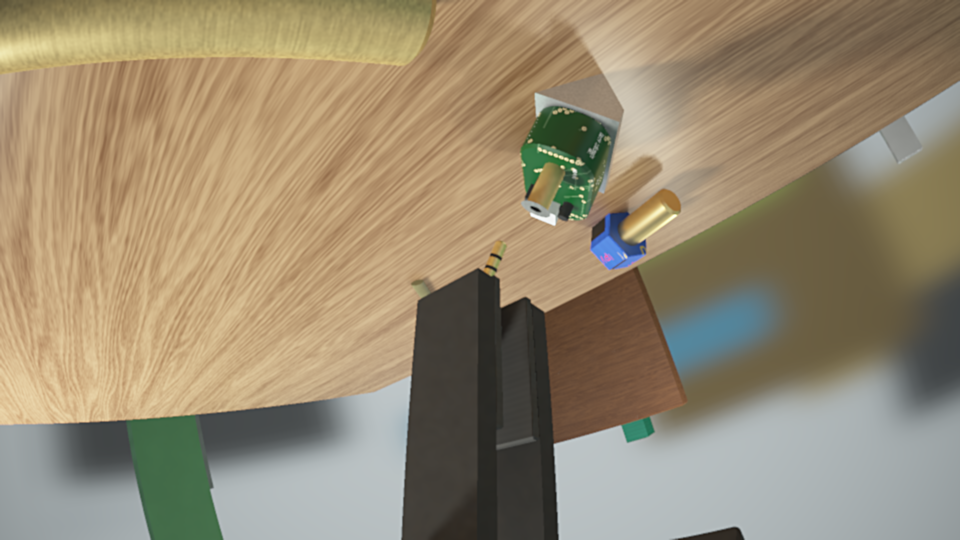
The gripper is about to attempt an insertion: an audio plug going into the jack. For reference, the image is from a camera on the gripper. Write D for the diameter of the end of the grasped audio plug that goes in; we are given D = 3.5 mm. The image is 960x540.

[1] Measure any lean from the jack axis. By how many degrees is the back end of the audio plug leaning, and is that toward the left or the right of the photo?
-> 3°, toward the right.
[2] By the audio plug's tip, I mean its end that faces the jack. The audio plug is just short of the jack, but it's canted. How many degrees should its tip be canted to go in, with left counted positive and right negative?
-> -3°
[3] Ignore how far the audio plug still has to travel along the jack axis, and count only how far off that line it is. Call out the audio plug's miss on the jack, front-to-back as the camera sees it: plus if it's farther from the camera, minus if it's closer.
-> -9 mm
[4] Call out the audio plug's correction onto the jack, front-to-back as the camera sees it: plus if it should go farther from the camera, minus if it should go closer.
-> +9 mm
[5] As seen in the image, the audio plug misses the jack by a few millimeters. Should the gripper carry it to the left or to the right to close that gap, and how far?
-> To the right, 4 mm
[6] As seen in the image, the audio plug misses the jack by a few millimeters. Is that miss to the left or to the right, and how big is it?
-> To the left, 4 mm
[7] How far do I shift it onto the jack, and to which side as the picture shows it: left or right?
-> 4 mm to the right
